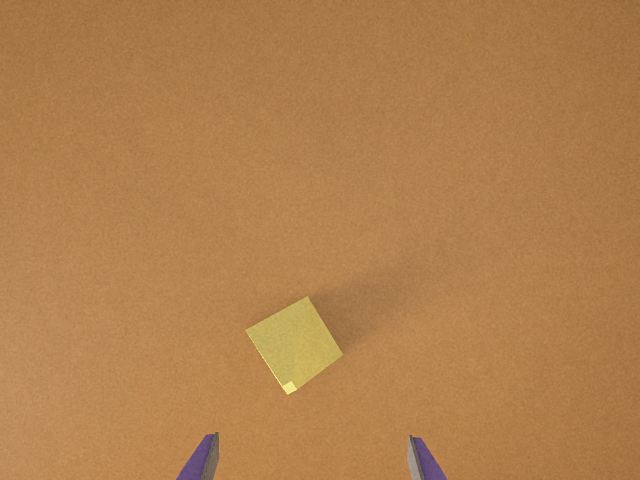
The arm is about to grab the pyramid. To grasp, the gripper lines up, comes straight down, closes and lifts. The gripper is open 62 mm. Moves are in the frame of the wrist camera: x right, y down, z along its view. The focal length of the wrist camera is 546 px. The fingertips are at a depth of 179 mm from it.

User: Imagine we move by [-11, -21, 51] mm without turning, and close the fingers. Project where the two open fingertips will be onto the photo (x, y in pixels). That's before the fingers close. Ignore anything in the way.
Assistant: [215, 349] and [362, 352]

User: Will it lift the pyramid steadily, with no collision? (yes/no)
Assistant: no

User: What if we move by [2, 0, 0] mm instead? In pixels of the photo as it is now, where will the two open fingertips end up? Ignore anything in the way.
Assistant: [224, 444] and [412, 447]

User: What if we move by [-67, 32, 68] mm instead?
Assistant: [98, 459] and [235, 461]

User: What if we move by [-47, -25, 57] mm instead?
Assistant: [135, 337] and [278, 340]

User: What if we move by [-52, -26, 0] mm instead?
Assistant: [60, 363] and [249, 367]

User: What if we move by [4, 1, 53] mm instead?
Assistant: [251, 399] and [396, 401]

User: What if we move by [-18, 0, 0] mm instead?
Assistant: [163, 444] and [352, 447]

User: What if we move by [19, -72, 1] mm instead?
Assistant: [275, 226] and [463, 229]
